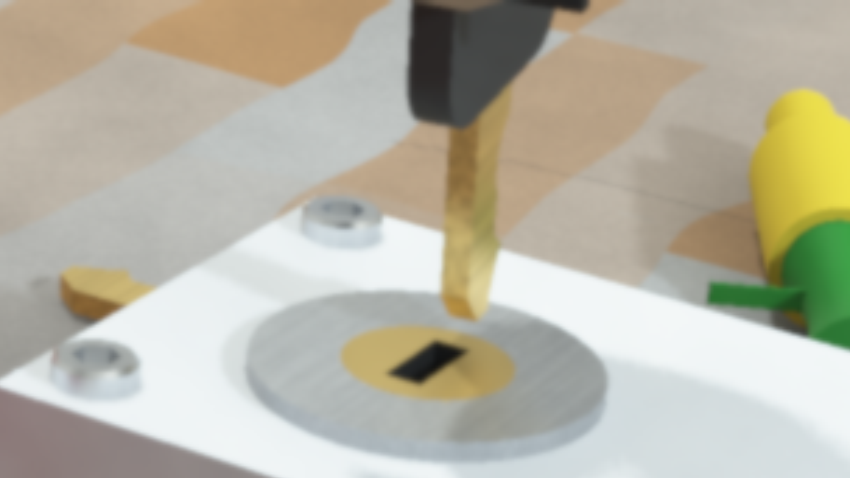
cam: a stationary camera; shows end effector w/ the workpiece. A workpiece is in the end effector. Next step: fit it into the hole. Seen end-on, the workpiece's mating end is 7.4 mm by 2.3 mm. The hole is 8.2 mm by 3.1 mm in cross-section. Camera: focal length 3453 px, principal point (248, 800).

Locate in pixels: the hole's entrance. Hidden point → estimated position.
(427, 362)
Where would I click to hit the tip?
(468, 313)
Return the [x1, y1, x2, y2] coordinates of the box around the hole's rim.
[384, 340, 470, 385]
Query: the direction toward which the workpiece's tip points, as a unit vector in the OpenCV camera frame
[-0.02, 0.83, 0.56]
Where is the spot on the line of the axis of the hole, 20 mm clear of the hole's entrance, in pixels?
(455, 112)
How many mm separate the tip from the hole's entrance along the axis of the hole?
2 mm
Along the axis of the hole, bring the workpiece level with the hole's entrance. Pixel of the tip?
(465, 337)
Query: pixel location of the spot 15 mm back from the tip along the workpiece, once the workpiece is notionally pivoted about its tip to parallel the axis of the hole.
(489, 128)
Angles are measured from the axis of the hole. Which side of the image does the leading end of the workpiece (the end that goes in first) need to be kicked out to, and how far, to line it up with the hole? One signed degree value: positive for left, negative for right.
3°
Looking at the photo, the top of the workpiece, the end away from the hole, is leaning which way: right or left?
left
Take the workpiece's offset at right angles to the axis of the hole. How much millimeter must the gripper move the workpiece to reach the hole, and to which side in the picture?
3 mm to the left
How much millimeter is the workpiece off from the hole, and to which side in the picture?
3 mm to the right
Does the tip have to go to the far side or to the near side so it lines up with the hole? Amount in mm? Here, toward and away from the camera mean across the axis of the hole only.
near side, 5 mm
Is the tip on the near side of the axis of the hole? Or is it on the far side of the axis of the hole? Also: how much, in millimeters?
far side, 5 mm
